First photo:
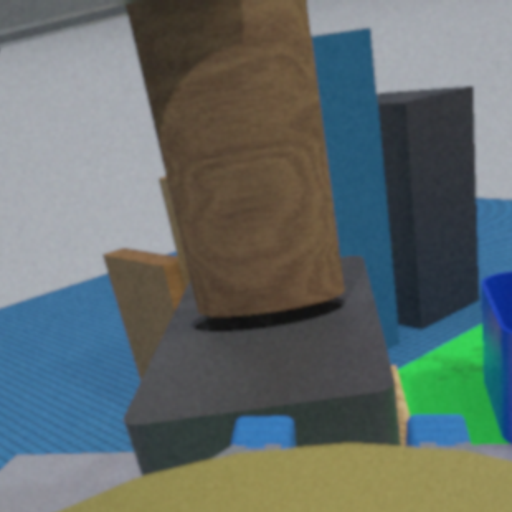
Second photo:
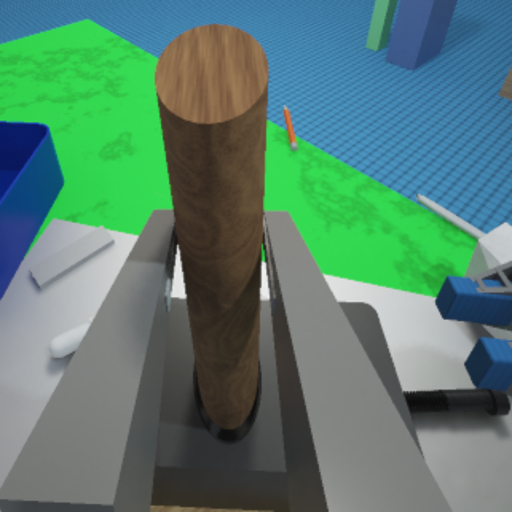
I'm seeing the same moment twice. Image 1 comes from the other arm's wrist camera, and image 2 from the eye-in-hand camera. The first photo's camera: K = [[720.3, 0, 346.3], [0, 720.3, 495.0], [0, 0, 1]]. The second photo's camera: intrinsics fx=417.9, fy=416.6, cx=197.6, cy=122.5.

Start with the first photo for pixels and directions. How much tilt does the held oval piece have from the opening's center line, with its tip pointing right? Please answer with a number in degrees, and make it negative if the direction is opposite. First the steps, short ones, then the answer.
Tip at [270, 300]
50 mm back along its center line: [230, 82]
If it were straight, that would be at [230, 82]
The difference has a component of 0.5 px right
At about 4.44 px/mm, that's 0.5 / 4.44 = 0.1 mm
Its tail end leans asin(0.1 / 50) = 0° that way
Final answer: 0
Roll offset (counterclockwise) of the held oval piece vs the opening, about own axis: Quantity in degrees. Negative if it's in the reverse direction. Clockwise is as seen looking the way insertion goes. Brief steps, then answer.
Across its tip, its midline runs from [199, 310] to [343, 290]
Matched to the opening, that would run from [199, 310] to [343, 290]
So it's rolled about 0°
Final answer: 0
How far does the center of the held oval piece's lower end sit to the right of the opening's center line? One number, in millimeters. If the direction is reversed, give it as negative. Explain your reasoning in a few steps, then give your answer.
Tip at [270, 300], opening at [267, 313]
Gap along the axis ≈ 3.2 mm
Pushed straight in, it lands at [273, 312]
Its miss has a component of 5.3 px right
Scale that way ≈ 3.79 px/mm
Offset = 5.3 / 3.79 = 1.4 mm
Final answer: +1.4
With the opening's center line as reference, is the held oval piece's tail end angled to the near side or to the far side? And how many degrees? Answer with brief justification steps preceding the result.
If it were straight, the held oval piece would be seen about 73° from end-on
It's seen about 76° from end-on
Its tail end leans 76 - 73 = 3° to the far side, so its tip points to the near side
Final answer: Far side, 3°
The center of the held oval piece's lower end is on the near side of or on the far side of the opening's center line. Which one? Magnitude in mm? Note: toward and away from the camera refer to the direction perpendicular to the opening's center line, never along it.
Near side, 0.2 mm
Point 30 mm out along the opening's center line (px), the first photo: [245, 192]
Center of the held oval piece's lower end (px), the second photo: [227, 364]
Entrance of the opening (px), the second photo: [227, 372]
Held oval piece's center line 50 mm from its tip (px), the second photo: [222, 278]
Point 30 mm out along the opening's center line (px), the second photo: [228, 327]
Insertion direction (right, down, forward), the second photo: [0.03, 0.82, 0.58]
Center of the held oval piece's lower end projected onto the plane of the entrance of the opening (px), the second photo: [227, 368]
